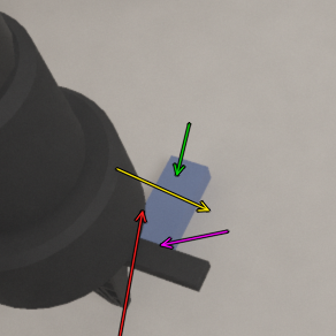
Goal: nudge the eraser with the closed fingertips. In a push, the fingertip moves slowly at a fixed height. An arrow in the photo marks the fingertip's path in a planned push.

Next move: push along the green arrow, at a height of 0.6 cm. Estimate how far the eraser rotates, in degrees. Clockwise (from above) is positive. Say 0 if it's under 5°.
0
